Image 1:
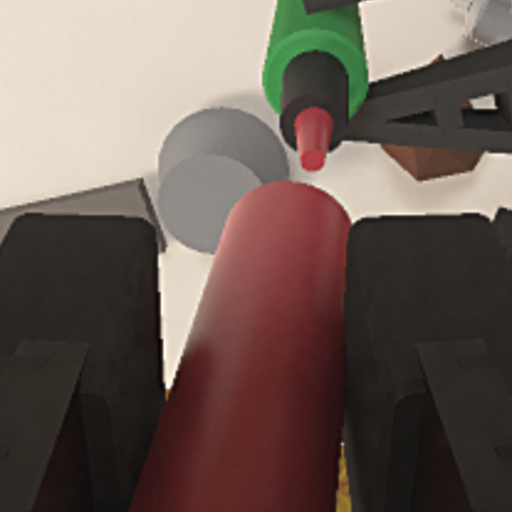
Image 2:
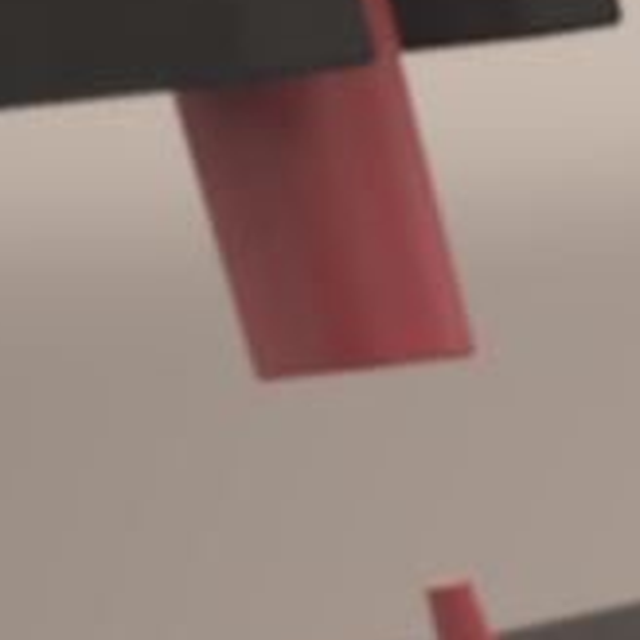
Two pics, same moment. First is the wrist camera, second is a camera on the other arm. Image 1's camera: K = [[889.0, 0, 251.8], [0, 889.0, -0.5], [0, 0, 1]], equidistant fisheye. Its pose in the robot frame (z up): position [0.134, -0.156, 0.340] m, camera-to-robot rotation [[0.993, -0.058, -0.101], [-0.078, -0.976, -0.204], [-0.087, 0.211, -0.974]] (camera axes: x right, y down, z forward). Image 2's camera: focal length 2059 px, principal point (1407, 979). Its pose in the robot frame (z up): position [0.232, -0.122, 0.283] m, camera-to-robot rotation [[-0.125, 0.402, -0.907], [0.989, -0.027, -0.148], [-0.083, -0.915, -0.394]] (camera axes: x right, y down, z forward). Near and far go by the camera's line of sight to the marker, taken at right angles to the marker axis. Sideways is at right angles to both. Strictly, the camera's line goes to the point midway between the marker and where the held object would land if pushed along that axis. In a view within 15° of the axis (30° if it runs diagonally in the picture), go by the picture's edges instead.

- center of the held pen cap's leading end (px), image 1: (289, 237)
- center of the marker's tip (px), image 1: (312, 161)
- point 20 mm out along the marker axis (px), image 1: (307, 276)
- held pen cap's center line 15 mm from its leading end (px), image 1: (268, 344)
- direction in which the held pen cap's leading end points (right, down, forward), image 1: [0.13, -0.25, 0.96]
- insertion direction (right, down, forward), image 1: [0.08, -0.25, 0.96]
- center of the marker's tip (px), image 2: (447, 582)
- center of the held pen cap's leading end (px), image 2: (369, 369)
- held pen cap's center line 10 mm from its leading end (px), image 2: (312, 163)
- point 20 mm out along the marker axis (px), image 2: (322, 183)
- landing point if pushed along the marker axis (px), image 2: (435, 578)
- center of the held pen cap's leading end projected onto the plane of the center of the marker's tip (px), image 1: (294, 178)
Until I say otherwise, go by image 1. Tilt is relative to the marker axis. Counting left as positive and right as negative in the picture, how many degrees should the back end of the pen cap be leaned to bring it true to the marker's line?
-3°
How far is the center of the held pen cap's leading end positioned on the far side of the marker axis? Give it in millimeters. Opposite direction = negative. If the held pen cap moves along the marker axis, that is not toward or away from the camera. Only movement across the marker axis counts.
+1.9
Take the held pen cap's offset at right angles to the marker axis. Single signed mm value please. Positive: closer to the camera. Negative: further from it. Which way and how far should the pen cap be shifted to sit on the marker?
1.9
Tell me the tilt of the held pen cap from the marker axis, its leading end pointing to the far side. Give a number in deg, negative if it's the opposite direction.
0
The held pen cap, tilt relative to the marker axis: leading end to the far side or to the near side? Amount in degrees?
0 degrees
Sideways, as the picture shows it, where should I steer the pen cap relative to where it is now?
Further right
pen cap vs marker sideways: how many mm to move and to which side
1.5 mm, right
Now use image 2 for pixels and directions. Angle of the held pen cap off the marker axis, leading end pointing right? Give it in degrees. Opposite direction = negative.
-2
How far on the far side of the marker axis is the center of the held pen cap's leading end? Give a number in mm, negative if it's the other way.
+2.4
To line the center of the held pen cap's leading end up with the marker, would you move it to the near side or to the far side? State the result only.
near side
